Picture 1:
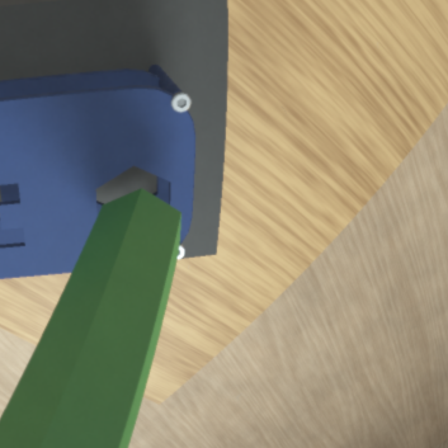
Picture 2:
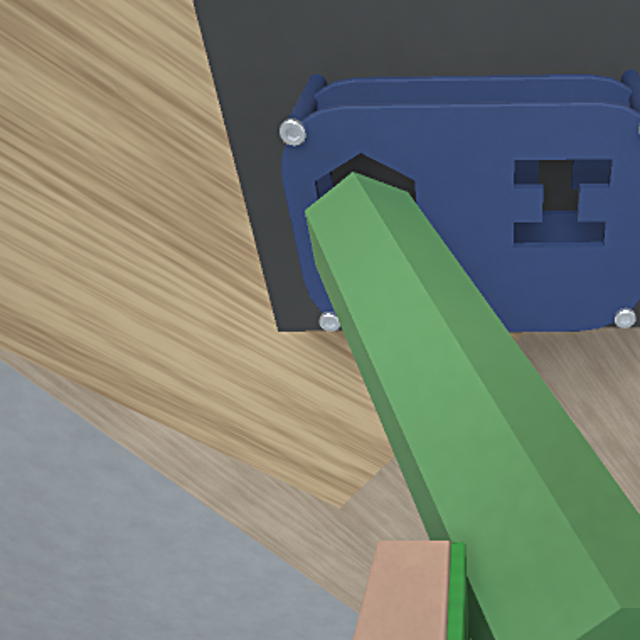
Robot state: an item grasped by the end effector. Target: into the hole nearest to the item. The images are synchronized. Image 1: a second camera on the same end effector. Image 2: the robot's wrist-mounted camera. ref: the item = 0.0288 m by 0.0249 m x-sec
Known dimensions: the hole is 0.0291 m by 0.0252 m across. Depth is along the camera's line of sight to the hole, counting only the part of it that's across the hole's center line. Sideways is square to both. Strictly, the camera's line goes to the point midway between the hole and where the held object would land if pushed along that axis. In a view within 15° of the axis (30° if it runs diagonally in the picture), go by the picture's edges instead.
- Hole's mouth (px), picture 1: (133, 205)
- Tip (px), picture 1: (141, 228)
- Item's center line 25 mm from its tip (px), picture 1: (125, 276)
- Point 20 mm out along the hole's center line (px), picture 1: (145, 237)
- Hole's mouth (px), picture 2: (368, 207)
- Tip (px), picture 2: (361, 228)
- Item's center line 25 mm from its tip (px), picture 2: (388, 278)
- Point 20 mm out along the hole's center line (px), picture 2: (357, 247)
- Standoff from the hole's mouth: 13.0 mm
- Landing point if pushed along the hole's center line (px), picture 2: (367, 204)
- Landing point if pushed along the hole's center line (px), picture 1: (133, 207)
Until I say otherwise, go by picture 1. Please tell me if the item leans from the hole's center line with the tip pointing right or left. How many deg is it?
20.6° right
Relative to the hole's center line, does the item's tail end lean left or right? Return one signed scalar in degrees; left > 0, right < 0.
+20.6
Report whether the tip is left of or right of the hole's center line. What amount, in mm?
0.3 mm left
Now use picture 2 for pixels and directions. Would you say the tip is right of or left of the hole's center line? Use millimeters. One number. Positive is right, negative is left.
-0.3
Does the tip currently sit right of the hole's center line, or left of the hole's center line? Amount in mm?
0.3 mm left
